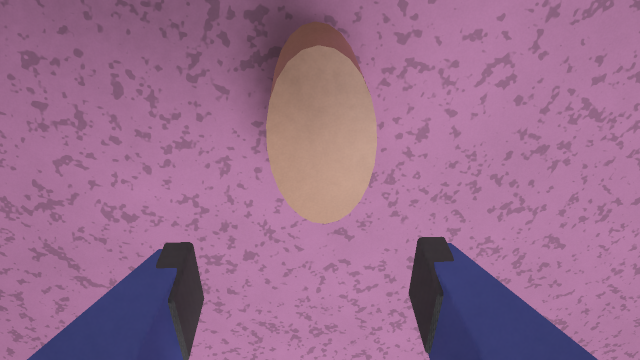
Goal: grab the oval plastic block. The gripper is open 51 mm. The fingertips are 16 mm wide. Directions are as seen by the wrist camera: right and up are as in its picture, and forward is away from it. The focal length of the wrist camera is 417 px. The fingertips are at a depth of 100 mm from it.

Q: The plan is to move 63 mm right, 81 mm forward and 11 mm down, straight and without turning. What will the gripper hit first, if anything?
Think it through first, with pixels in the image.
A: Path of the gripper's tip: (306, 269) to (456, 254)
Height above the table: 94 mm to 34 mm
Nothing is in the way.
Answer: Nothing

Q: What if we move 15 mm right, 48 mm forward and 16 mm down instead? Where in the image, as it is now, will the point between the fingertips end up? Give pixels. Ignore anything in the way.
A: (353, 286)

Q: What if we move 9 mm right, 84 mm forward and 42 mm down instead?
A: (333, 323)

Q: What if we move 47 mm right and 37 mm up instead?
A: (502, 114)

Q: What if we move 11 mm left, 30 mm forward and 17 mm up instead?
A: (274, 193)

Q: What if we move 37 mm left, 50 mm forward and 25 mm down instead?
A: (208, 309)
